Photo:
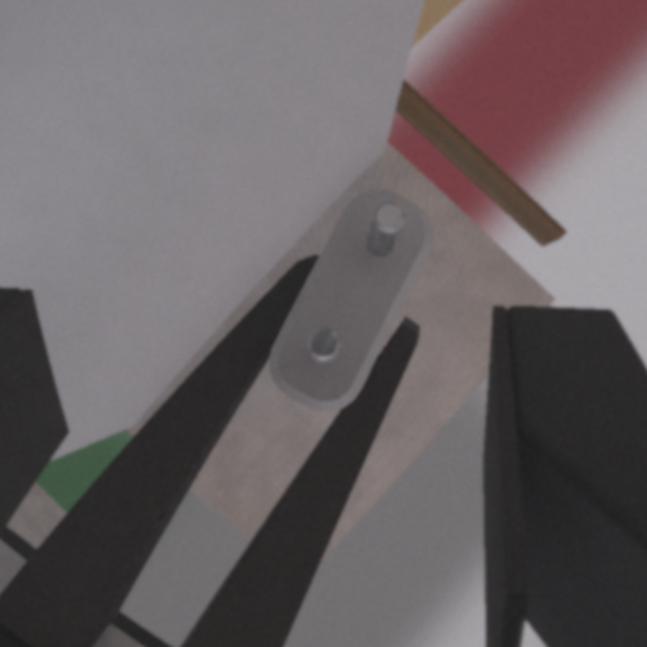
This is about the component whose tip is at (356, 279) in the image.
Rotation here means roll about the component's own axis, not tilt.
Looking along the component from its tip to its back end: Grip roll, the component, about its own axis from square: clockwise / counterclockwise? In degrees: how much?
counterclockwise, 8 degrees
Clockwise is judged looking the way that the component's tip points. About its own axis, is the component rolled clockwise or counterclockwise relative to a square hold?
clockwise
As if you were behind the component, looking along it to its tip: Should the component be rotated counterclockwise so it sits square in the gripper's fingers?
yes
